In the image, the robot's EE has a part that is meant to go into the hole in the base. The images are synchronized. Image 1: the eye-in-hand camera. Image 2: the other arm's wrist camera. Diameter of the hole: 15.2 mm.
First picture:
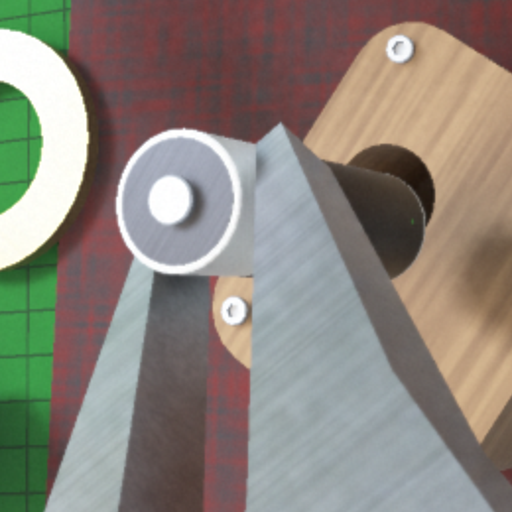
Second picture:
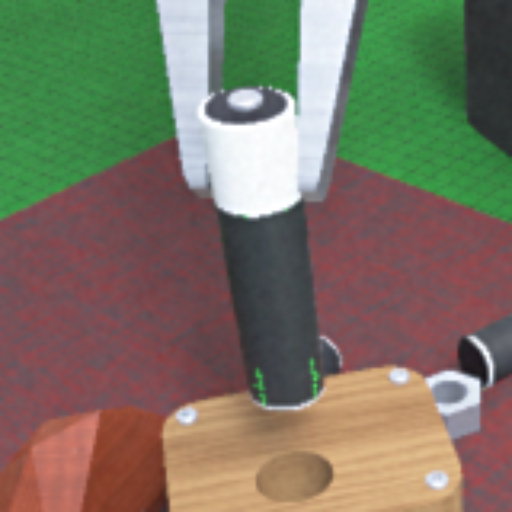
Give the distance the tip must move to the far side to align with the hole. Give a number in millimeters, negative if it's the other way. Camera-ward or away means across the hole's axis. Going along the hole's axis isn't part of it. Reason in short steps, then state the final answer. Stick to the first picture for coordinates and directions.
The first picture: tip at (375,227), hole at (384,197)
The second picture: tip at (287,388), hole at (294,476)
Let g be the gap along the axis, d the offset away from the first picture's camera, and s the offset downward in the first picture
s ≈ 4.3 mm
In the first picture it looks 0.1 mm out along the axis: 0.37 g + 0.93 d - 0.03 s = 0.1
In the second picture it looks 16.1 mm out along the axis: 0.78 g - 0.58 d + 0.24 s = 16.1
Solving: g = 15.0 mm, d = -5.7 mm
Answer: 5.7
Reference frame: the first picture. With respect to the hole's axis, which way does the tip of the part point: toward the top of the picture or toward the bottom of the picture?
Up
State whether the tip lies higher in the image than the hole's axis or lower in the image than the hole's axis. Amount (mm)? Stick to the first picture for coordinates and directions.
4.3 mm lower
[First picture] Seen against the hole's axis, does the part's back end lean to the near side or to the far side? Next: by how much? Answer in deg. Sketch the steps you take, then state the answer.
If it were straight, the part would be seen about 22° from end-on
It's seen about 23° from end-on
Its back end leans 23 - 22 = 1° to the far side, so its tip points to the near side
Answer: 1 degree to the far side
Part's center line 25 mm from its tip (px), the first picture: (289,216)
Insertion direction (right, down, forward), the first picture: [0.39, 0.19, 0.90]
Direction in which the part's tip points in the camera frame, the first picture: [0.42, 0.17, 0.89]
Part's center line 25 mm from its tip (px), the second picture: (268,262)
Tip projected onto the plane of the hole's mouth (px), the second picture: (299,452)
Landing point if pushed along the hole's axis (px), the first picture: (415,236)
